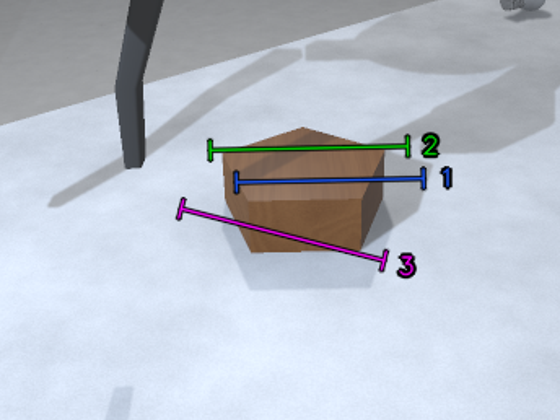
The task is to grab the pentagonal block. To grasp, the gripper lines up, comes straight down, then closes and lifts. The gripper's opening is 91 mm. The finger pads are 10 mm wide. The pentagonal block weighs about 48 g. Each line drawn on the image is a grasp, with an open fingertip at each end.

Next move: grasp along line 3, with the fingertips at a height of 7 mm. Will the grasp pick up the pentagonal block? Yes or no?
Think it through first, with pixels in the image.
Open fingertips: (181, 208) and (383, 260)
Way in: clear.
The fingers overlap it by 16 mm from their tips.
They meet a corner or a slope.
That's too steep for friction to hold.
Answer: No
